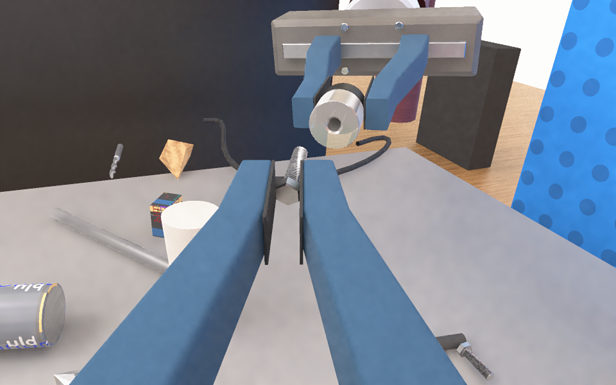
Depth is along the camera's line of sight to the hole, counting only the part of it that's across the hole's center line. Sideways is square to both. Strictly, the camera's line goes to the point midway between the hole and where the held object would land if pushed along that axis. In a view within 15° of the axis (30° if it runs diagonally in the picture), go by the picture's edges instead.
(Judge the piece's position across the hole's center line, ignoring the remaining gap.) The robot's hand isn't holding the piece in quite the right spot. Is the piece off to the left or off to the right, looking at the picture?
It's off to the left.
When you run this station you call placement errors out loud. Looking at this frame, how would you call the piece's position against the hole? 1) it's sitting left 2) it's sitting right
1
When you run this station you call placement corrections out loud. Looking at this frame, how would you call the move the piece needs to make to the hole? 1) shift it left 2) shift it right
2
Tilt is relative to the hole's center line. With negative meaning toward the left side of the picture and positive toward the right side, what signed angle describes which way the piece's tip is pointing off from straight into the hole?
-7.2°
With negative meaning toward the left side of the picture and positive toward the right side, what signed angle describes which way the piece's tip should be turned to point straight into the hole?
+7.2°
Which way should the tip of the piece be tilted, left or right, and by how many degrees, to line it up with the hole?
Right, 7.2 degrees
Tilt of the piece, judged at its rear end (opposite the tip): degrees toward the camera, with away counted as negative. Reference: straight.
-8.4°
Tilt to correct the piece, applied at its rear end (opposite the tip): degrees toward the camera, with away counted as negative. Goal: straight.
8.4°
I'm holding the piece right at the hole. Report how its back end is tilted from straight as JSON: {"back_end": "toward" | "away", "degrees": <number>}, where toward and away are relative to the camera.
{"back_end": "away", "degrees": 8.4}
